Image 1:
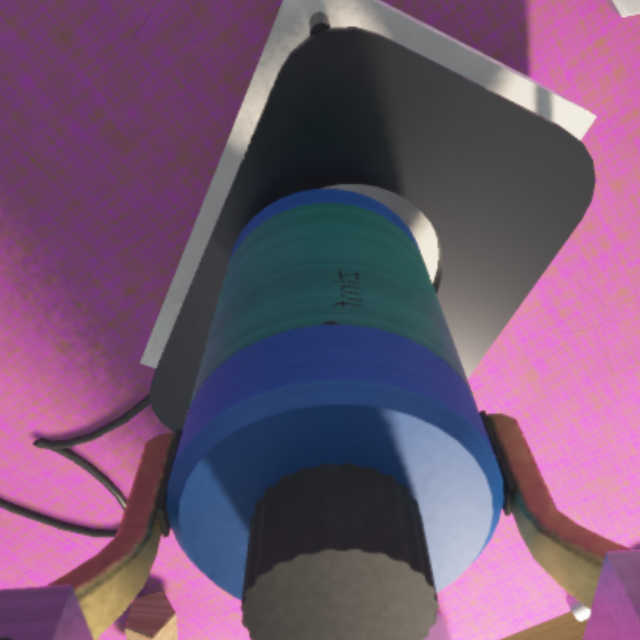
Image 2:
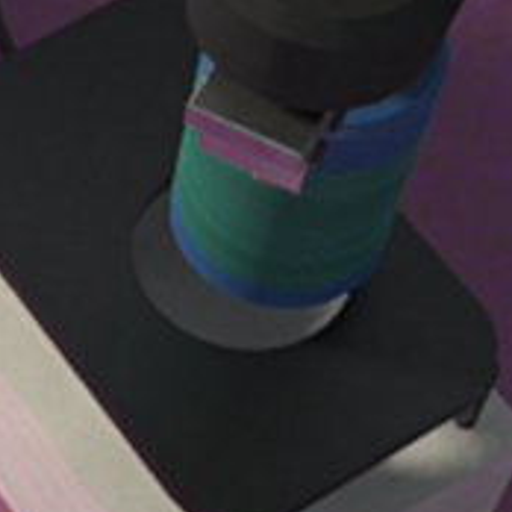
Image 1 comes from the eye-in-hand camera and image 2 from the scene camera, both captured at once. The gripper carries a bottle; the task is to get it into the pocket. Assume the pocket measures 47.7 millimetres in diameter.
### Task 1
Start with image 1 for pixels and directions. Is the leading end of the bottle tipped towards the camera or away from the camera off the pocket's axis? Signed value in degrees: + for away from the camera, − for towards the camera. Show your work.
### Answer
If it were straight, the bottle would be seen about 29° from end-on
It's seen about 29° from end-on
Its rear end leans 29 - 29 = 0°
So: 0
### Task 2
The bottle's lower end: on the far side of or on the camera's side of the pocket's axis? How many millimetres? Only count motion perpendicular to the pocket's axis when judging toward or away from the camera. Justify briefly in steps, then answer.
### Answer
Image 1: leading end at (326, 276), pocket at (348, 273)
Image 2: leading end at (276, 219), pocket at (242, 251)
Let g be the gap along the axis, d the offset away from image 1's camera, and s the offset to the right in image 1
s ≈ -5.6 mm
In image 1 it looks 0.1 mm out along the axis: 0.49 g + 0.87 d + 0.03 s = 0.1
In image 2 it looks 5.1 mm across the axis (right is positive): -0.98 d - 0.18 s = 5.1
Solving: g = 8.0 mm, d = -4.2 mm
So: 4.2 mm to the camera's side
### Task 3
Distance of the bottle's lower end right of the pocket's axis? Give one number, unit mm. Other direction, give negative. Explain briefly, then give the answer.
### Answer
Leading end at (326, 276), pocket at (348, 273)
Gap along the axis ≈ 8.1 mm
Pushed straight in, it lands at (325, 260)
Its miss has a component of 22.2 px left
Scale that way ≈ 3.98 px/mm
Offset = 22.2 / 3.98 = 5.6 mm
So: -5.6
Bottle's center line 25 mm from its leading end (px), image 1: (328, 337)
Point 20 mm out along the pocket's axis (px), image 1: (354, 316)
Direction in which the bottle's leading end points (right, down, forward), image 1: [-0.02, -0.46, 0.89]
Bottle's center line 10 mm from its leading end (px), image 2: (283, 195)
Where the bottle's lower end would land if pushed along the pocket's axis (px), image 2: (270, 239)
